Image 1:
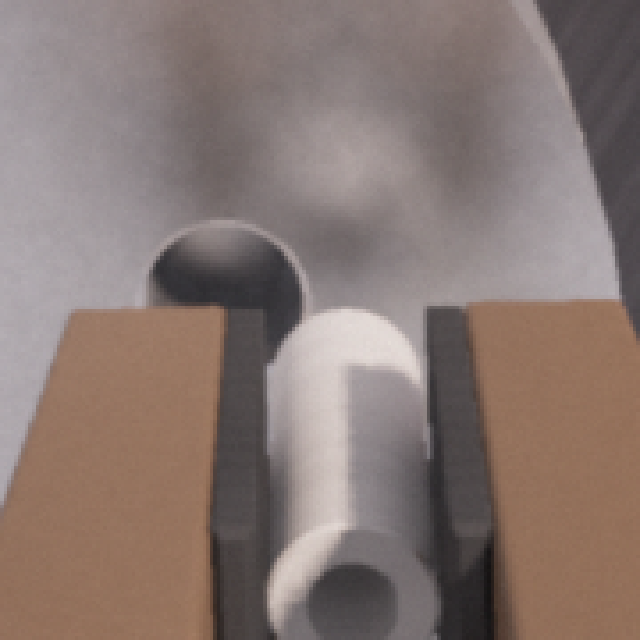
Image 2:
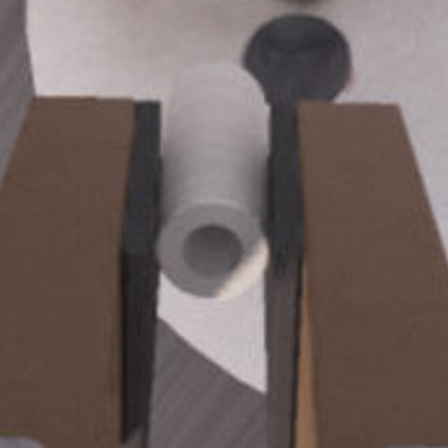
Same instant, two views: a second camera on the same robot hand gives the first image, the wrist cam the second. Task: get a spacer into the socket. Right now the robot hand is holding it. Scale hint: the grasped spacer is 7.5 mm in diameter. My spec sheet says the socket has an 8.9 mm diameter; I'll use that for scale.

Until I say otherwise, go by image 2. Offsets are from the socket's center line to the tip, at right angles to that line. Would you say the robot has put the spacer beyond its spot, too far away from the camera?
No
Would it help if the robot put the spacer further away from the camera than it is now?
Yes
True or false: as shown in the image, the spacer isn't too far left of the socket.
False
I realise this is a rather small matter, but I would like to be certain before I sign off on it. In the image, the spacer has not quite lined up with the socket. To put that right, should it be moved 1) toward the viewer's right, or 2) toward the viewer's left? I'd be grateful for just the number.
1
